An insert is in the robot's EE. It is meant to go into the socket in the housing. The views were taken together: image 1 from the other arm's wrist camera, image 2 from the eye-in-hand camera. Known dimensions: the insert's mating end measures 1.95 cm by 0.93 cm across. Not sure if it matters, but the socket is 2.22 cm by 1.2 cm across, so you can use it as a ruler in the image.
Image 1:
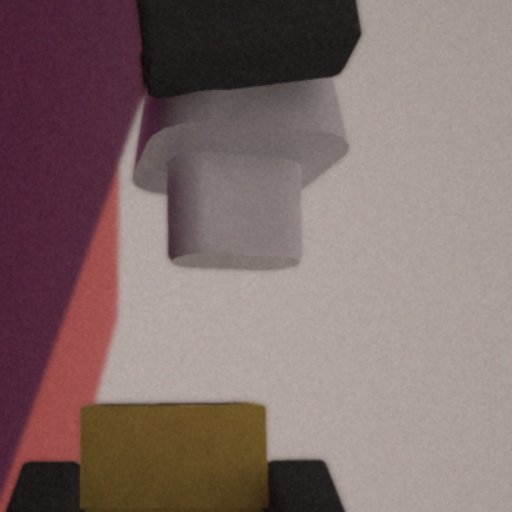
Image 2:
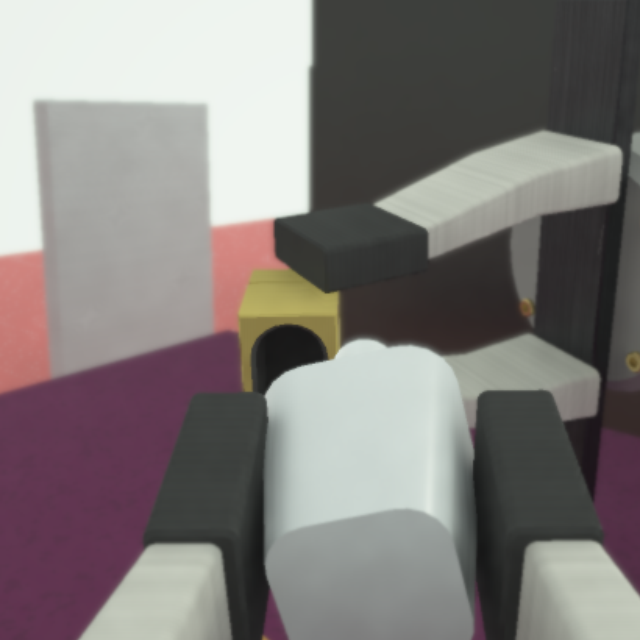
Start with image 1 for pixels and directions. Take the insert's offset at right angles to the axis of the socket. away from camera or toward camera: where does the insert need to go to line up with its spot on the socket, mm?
away from camera, 13.6 mm
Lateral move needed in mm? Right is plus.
-9.8 mm
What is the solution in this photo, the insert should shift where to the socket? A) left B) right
A
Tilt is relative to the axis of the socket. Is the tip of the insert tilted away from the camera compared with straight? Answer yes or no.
no
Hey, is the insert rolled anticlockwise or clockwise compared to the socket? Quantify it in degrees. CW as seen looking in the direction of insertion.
anticlockwise, 13°
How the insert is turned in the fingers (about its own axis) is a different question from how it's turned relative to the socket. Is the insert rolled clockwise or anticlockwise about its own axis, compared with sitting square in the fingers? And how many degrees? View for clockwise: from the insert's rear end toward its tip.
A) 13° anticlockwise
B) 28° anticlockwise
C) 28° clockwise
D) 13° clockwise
A
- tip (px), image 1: [236, 262]
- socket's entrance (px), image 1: [172, 403]
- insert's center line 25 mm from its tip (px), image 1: [232, 93]
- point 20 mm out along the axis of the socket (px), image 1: [171, 280]
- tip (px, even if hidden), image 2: [372, 394]
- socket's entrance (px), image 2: [290, 385]
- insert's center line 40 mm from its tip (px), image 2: [371, 595]
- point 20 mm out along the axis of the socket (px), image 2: [281, 449]
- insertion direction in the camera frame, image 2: [-0.02, -0.33, 0.95]
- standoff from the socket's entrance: 19.9 mm
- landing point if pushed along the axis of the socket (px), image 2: [369, 337]
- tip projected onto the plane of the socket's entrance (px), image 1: [238, 406]
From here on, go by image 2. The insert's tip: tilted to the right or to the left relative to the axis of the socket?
right
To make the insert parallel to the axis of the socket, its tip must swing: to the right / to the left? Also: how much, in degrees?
left, 2°
